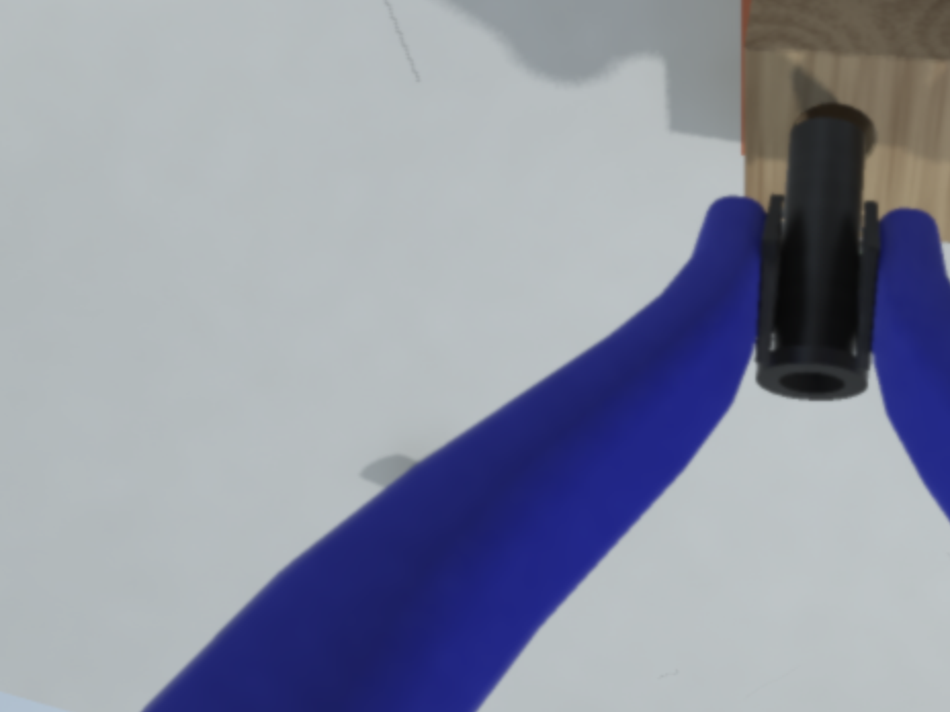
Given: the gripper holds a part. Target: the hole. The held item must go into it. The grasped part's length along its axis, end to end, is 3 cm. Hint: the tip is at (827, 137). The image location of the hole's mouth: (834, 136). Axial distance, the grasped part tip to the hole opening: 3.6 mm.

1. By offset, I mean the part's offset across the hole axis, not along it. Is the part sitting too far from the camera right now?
No
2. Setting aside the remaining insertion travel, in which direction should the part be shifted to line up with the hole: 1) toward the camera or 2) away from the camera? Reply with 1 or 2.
2
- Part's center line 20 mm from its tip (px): (817, 294)
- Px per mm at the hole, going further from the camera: 6.4
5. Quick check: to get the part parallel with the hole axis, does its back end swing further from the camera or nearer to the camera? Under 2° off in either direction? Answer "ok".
Nearer
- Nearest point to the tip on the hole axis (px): (833, 156)
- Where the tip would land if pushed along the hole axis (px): (829, 118)
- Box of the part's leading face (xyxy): [789, 117, 865, 155]
